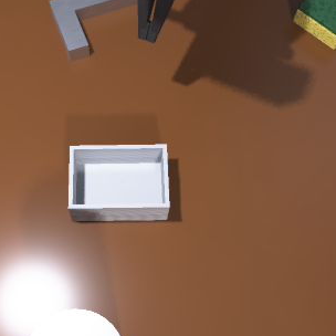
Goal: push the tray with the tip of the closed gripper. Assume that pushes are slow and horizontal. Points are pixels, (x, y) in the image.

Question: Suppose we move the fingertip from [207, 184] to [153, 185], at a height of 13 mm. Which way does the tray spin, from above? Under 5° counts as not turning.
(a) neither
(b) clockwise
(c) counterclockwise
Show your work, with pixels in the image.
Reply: In the image, it goes mostly left.
The center of mass is at [118, 184].
The push's line passes through the center of mass.
Pushing left, through the center of mass, slides it with almost no turn.
Answer: a
